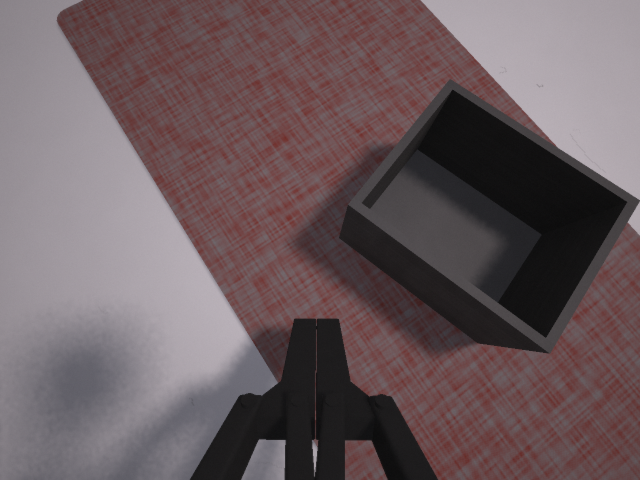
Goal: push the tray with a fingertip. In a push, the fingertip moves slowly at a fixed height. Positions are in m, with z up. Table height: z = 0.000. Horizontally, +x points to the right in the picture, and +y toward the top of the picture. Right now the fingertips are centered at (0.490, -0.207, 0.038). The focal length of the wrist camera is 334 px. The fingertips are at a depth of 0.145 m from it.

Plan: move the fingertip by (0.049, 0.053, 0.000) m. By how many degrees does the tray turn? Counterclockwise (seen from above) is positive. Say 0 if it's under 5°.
-15
